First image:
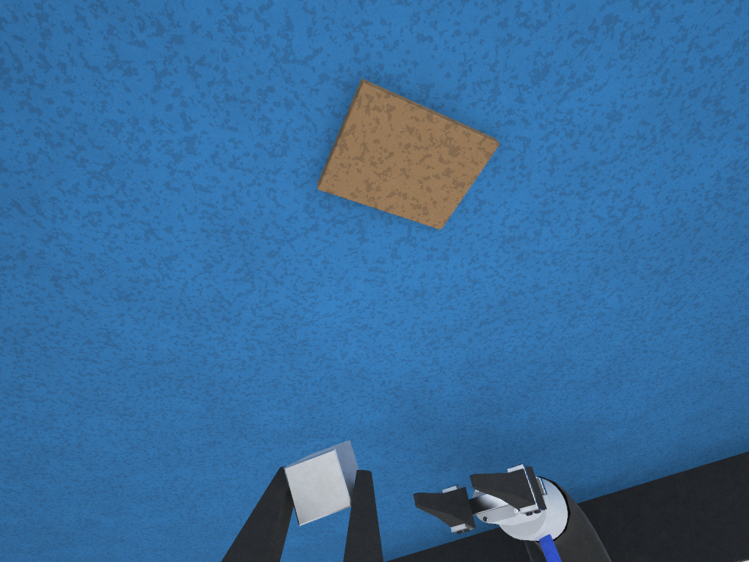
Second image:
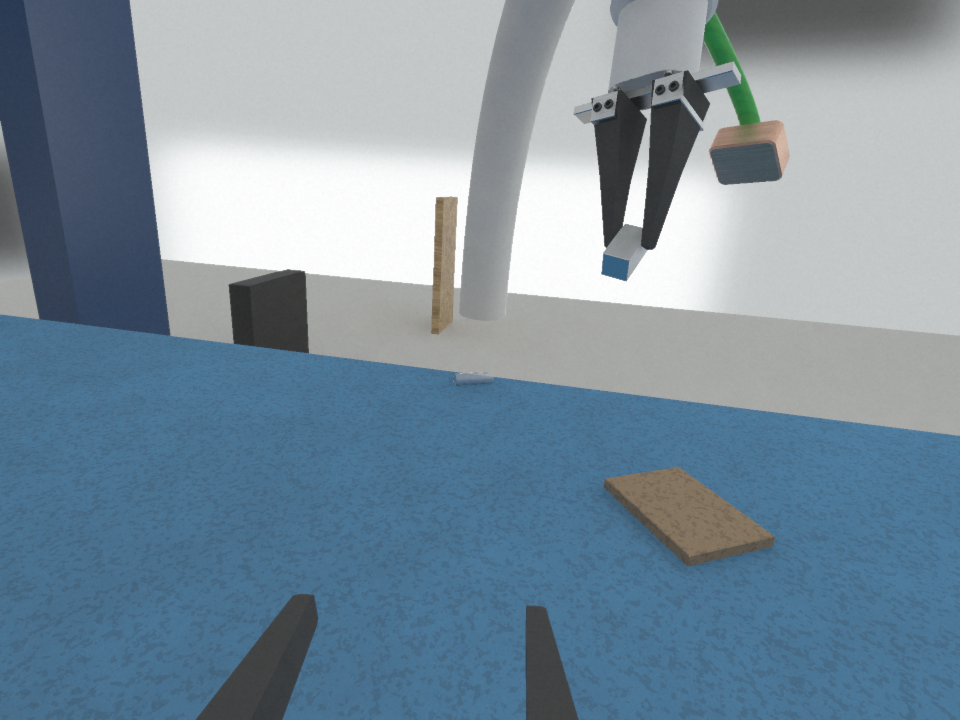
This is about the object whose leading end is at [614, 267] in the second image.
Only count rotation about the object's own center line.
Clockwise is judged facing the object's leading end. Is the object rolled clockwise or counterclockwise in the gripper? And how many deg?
Clockwise, 21.6°

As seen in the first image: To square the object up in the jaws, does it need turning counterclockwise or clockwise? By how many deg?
Clockwise, 21.6°

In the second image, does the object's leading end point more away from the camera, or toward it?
Toward
